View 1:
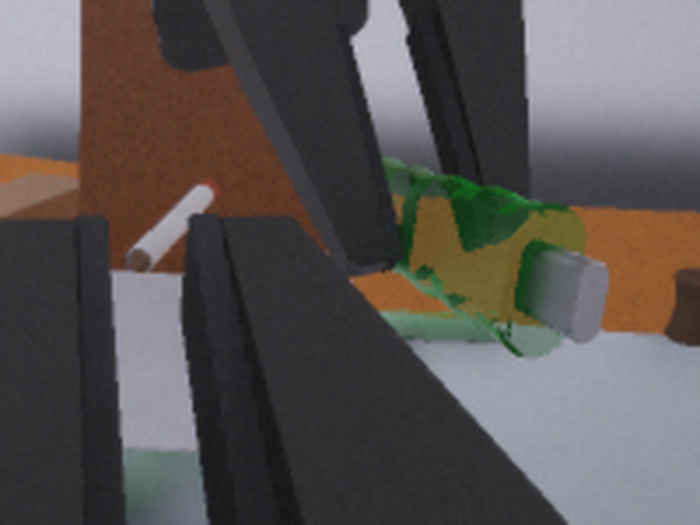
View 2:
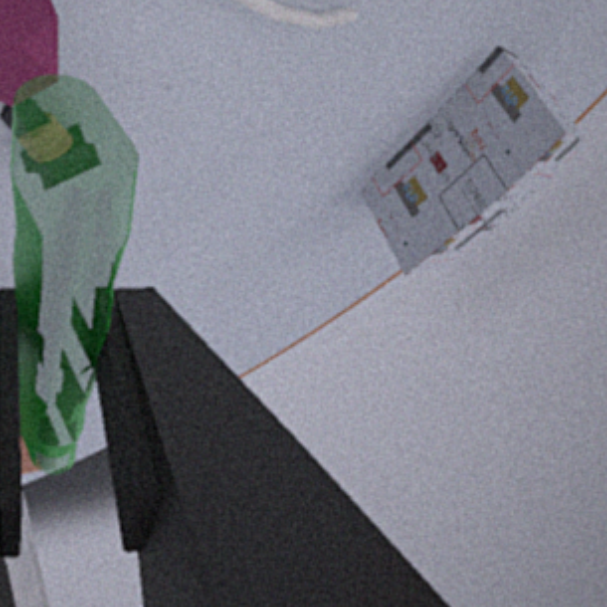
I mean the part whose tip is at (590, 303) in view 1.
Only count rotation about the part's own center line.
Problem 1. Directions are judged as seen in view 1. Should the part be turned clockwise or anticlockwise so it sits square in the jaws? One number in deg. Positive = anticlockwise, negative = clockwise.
+19
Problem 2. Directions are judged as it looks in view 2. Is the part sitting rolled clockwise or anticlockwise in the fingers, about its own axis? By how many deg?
19° anticlockwise
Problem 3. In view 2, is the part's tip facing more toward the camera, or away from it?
away
